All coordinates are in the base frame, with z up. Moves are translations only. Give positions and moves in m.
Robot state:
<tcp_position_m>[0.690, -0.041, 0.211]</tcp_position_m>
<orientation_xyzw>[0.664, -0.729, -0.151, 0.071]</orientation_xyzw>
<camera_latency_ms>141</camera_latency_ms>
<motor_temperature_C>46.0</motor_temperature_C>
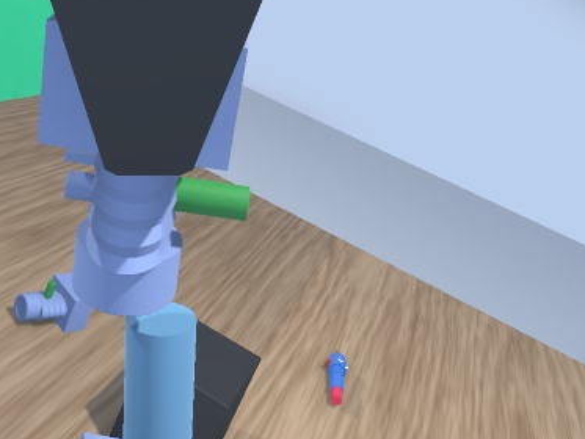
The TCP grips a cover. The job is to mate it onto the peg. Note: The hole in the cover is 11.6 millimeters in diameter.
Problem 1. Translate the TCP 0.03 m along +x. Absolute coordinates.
[0.720, -0.041, 0.211]
